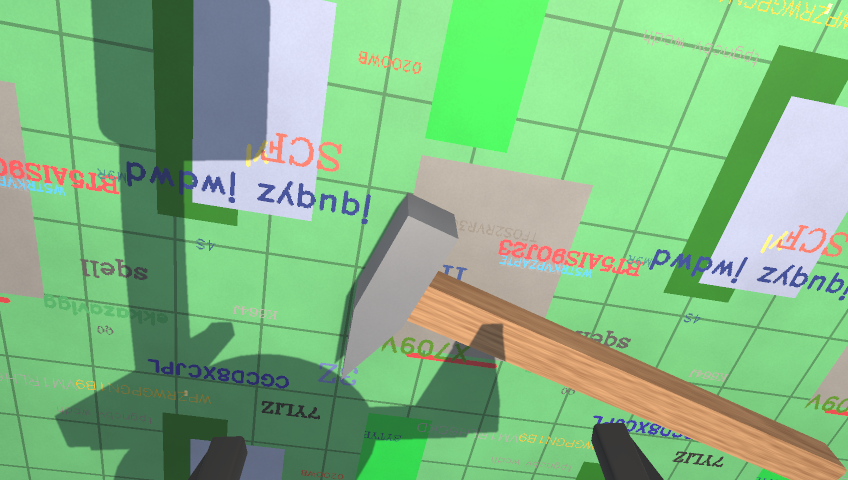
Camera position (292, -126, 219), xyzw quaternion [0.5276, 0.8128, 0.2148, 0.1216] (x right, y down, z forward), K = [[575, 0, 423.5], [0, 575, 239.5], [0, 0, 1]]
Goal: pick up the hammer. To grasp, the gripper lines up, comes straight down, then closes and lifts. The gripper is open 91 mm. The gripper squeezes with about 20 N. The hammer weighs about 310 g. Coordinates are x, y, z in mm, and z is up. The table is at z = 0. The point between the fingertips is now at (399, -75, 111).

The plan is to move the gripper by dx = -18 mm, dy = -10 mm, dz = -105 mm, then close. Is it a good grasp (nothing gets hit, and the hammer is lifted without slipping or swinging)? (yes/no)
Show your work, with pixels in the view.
Open fingertips: (298, 205) and (521, 198)
Their height above the table: 6 mm
Way in: clear.
The fingers overlap it by 17 mm from their tips.
They meet a corner or a slope.
That's too steep for friction to hold.
Answer: no
